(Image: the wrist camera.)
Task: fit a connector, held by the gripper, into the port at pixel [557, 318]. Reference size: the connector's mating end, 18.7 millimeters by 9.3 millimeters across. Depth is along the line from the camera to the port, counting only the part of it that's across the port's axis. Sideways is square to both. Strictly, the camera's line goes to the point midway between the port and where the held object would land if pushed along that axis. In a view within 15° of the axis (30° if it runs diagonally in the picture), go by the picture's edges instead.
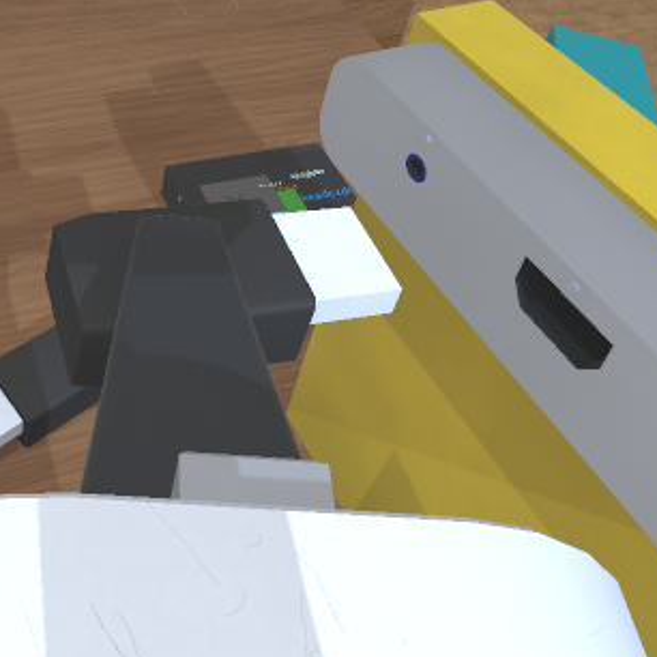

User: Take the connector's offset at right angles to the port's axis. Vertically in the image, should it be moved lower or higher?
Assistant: Lower
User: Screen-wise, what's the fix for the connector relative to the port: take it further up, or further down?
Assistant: Take it further down on the screen.
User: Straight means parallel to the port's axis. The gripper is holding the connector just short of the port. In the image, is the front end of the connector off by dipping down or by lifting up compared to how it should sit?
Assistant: down
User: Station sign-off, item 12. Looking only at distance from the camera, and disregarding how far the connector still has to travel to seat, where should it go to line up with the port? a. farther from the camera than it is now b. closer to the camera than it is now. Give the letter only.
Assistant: b
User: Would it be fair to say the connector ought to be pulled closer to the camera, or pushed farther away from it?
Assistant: pulled
